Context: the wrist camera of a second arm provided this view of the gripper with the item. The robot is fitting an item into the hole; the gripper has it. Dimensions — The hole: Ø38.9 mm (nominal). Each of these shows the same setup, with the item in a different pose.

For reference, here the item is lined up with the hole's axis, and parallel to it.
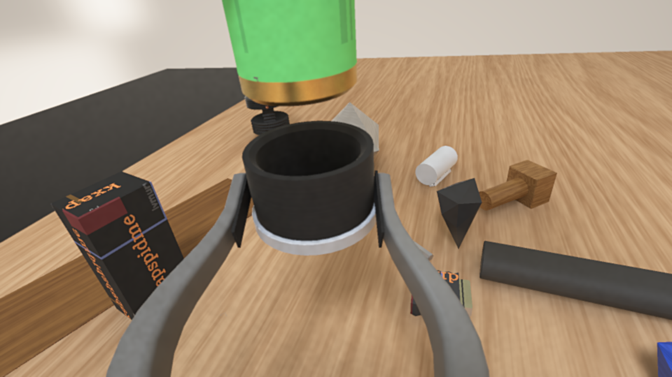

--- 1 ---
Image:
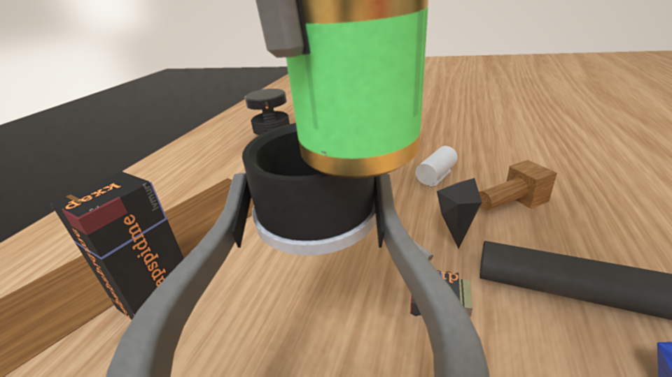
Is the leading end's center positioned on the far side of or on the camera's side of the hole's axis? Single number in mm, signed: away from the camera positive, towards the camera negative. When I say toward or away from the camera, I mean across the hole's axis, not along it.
-14.6
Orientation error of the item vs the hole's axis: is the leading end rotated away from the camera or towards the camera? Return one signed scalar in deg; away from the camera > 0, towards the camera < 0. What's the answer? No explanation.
1
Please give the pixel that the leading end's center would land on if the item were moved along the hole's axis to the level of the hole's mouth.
(359, 160)

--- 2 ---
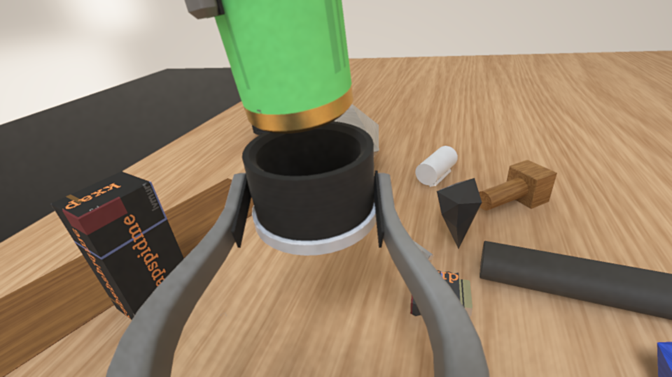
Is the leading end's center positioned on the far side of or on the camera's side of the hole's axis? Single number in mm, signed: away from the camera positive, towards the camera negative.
3.9
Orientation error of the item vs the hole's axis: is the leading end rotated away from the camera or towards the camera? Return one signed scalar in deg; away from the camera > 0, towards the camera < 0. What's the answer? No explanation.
3
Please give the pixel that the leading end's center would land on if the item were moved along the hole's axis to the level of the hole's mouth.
(305, 141)

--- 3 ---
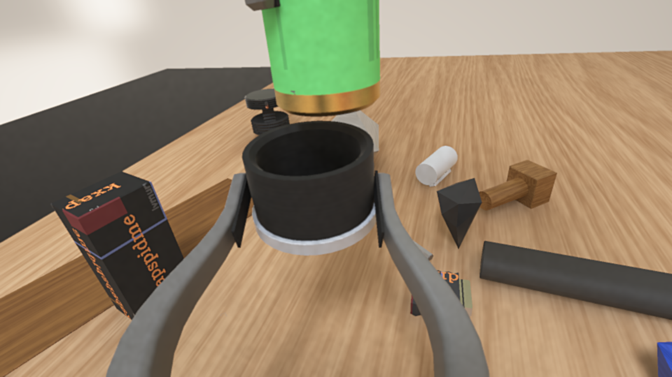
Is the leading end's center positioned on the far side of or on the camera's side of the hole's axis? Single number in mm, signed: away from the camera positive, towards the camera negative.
8.7
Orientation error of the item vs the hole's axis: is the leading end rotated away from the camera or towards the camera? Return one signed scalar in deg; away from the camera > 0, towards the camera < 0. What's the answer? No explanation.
-4
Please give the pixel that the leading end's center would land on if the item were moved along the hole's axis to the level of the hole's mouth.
(331, 133)

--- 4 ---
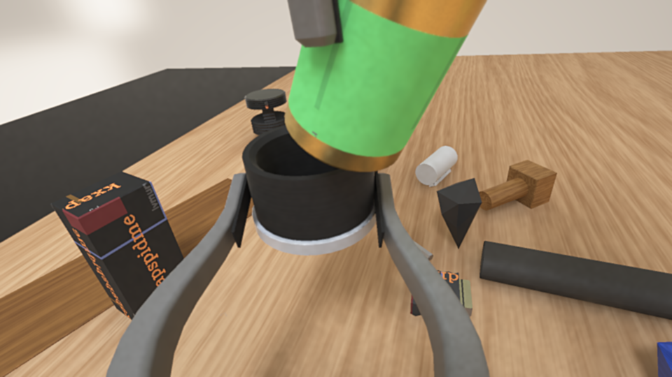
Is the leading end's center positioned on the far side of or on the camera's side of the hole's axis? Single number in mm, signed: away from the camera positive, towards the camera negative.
-14.6
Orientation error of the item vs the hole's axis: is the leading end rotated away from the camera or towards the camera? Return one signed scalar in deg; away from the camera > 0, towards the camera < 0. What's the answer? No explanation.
13
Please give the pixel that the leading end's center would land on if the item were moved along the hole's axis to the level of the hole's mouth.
(344, 161)

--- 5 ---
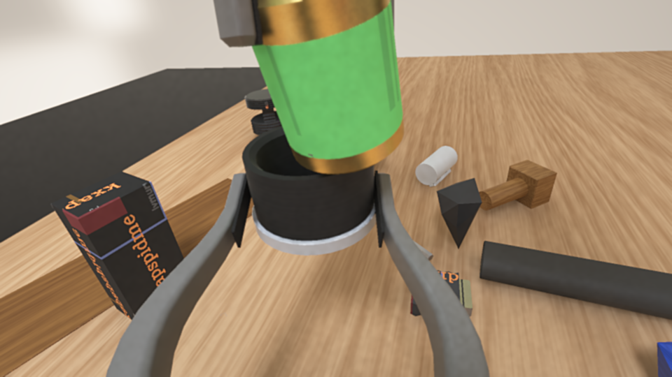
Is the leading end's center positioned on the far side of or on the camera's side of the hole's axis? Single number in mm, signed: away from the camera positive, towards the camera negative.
-8.6
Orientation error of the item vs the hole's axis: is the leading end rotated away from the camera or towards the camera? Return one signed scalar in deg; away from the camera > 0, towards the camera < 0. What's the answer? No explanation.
9
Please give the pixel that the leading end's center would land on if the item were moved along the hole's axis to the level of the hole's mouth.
(348, 153)
